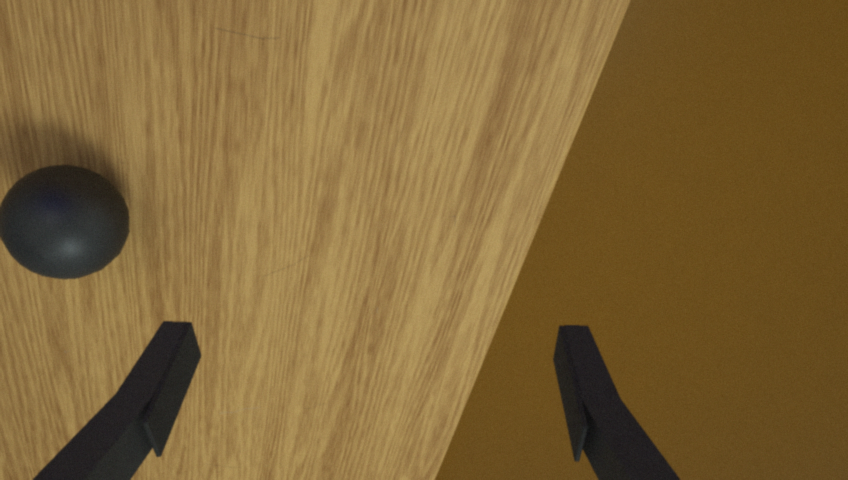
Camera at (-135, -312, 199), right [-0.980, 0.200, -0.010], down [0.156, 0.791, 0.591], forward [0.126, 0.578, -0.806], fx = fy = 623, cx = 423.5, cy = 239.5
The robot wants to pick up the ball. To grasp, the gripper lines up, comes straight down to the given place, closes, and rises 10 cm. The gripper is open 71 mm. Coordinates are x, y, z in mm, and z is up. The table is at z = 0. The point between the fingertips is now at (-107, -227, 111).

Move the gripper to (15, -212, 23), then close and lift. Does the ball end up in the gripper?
Yes

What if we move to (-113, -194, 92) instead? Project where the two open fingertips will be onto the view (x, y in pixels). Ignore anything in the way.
(294, 372) and (577, 375)

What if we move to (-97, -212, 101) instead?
(196, 360) and (509, 363)

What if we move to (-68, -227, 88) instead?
(72, 289) and (372, 292)

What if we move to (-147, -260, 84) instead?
(363, 93) and (728, 96)

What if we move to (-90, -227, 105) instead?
(131, 329) and (471, 333)

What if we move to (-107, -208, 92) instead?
(253, 339) and (549, 342)

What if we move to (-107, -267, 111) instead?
(97, 166) and (536, 170)
